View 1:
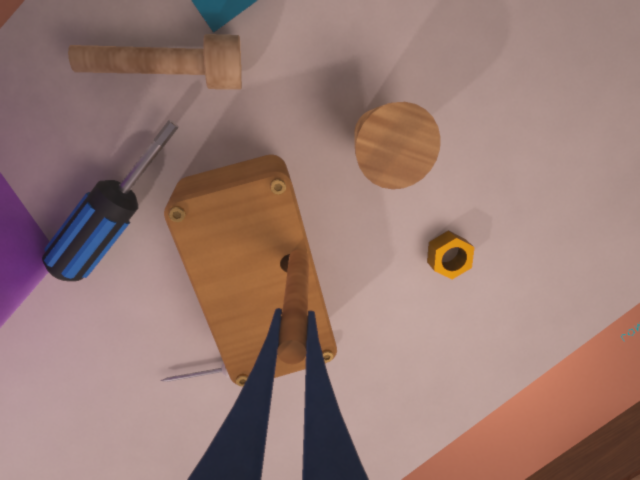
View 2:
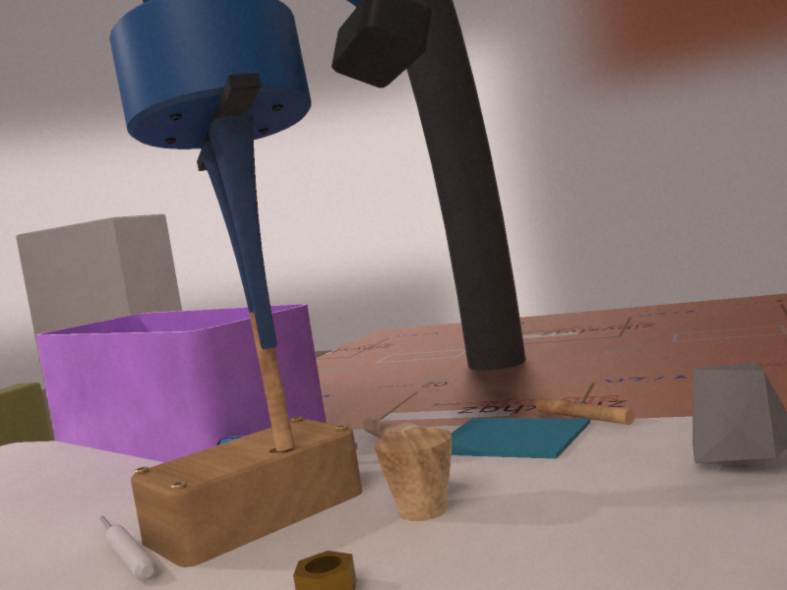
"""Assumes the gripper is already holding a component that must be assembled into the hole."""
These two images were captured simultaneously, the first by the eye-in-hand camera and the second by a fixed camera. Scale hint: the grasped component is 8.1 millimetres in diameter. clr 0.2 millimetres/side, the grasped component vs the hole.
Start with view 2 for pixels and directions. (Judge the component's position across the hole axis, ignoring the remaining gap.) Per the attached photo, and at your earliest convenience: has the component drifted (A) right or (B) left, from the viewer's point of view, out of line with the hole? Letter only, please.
A
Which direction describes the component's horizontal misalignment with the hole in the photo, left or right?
Right
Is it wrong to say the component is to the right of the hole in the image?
No
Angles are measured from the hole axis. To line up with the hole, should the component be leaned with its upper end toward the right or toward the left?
Its upper end should be leaned toward the right.
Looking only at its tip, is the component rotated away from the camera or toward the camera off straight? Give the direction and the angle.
Toward the camera, 8°
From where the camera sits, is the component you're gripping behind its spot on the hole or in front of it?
In front
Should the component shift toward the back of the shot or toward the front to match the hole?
Toward the back
